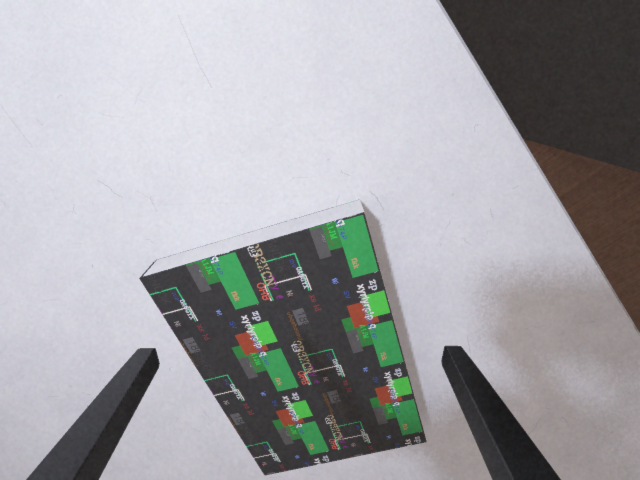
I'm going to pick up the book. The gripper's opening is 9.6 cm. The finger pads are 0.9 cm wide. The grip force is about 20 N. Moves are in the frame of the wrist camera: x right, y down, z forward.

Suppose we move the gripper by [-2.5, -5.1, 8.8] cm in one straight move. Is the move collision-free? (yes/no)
no
